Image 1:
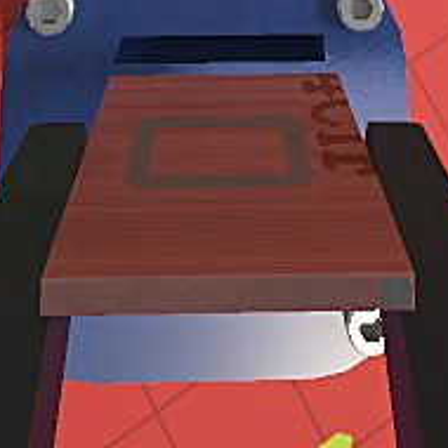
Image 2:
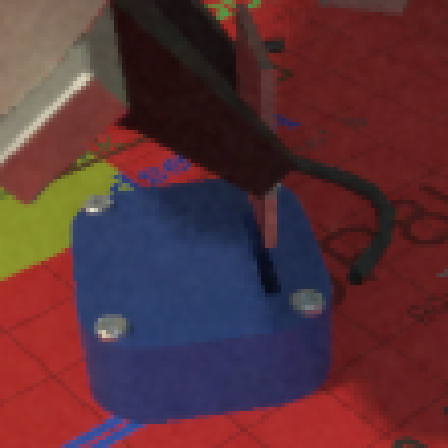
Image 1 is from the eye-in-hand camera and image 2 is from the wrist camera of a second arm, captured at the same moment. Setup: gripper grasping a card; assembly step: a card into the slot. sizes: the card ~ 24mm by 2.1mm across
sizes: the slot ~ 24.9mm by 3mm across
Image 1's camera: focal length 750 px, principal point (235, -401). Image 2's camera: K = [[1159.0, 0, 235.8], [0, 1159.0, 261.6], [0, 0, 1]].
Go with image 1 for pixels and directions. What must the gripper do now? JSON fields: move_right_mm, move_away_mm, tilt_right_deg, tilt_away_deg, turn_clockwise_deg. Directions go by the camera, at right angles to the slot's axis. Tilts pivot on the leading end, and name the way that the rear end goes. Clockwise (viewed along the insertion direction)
{"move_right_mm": -0.4, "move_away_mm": -0.2, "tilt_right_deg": 0, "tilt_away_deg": 0, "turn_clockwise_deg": 0}
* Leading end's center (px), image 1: (224, 84)
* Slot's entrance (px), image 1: (219, 49)
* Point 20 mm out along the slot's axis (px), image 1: (221, 131)
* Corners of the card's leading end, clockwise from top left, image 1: (110, 74), (337, 72), (337, 94), (109, 96)
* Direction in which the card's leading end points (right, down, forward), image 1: [-0.02, 0.21, 0.98]
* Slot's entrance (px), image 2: (260, 251)
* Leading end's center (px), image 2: (258, 208)
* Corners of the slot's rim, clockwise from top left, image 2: (240, 213), (256, 211), (282, 293), (264, 295)
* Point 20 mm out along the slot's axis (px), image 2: (257, 153)
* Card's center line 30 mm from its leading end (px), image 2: (253, 47)
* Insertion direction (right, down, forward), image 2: [0.04, 0.80, 0.59]
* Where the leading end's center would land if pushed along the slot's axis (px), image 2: (260, 253)
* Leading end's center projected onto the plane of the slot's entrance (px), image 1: (223, 50)
